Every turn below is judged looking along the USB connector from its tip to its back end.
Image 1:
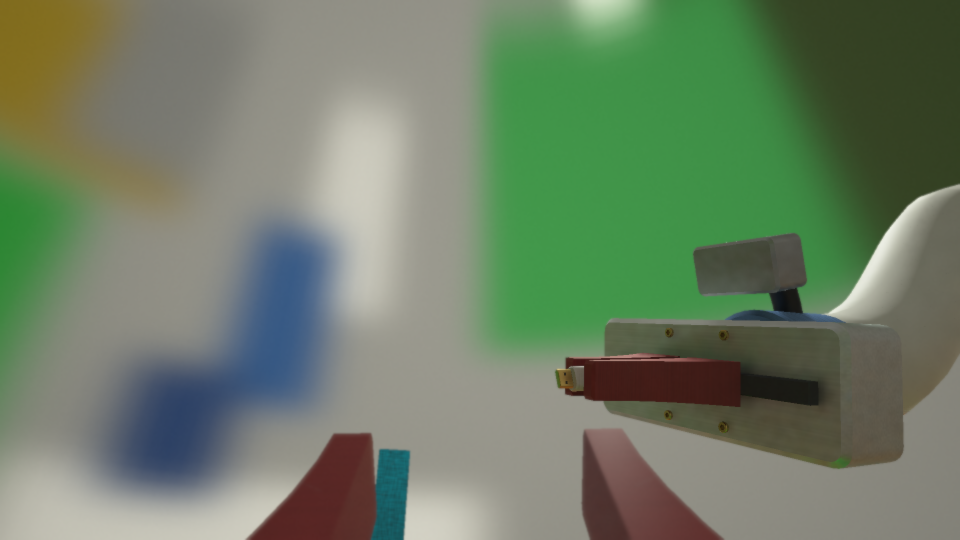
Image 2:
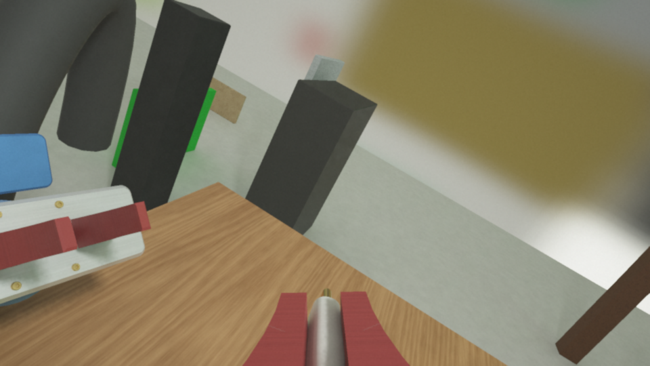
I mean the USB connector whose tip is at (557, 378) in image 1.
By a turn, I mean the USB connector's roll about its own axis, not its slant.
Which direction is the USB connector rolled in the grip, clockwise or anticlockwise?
Anticlockwise
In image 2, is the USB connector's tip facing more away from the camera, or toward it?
Away
